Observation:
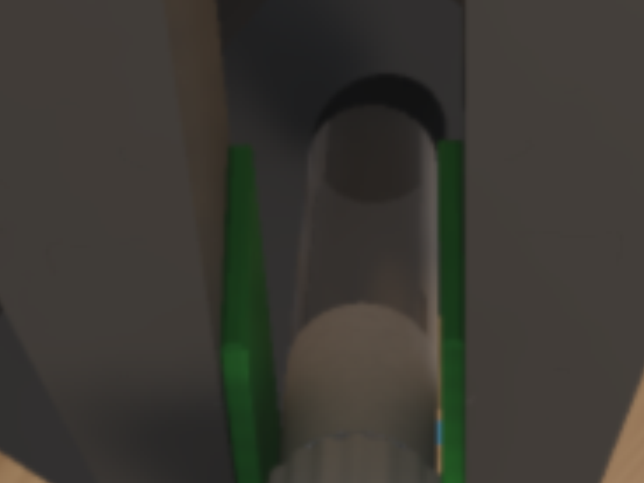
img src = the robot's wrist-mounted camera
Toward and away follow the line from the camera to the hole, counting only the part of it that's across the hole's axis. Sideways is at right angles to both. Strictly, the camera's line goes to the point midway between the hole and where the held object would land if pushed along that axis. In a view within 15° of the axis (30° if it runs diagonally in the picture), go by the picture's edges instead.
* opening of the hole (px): x=379, y=139
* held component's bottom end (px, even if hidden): x=372, y=161
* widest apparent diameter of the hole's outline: 139 px
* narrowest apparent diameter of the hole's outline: 124 px
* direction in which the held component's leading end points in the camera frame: [0.04, -0.58, 0.81]
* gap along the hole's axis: 2.9 mm
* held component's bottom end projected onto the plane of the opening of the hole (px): x=363, y=144
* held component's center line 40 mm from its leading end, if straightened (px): x=519, y=445
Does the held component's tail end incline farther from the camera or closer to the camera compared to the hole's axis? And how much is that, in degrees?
closer, 8°
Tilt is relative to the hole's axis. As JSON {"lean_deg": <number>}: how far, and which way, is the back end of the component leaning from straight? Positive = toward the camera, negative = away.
{"lean_deg": 8}
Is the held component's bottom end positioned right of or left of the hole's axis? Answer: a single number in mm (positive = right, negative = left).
-1.2
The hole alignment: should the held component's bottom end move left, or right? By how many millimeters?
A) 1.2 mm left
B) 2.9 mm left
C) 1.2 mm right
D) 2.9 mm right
C
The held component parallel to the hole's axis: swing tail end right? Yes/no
yes
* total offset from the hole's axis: 1.2 mm
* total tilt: 14°
